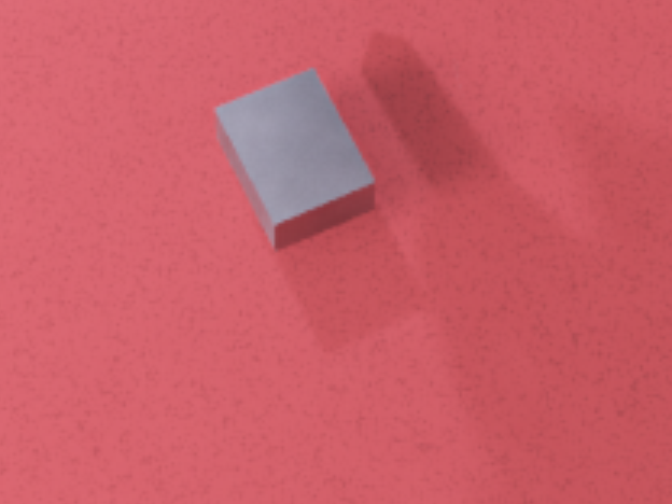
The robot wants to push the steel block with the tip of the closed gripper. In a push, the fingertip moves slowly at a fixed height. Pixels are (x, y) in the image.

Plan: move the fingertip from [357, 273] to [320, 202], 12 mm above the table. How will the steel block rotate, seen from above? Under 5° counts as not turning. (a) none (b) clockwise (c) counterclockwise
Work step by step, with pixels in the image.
In the image, it goes mostly up.
The center of mass is at [294, 159]. Projected to the push's height, it's at [294, 154].
The push's line passes through the center of mass.
Pushing up, through the center of mass, slides it with almost no turn.
Answer: a
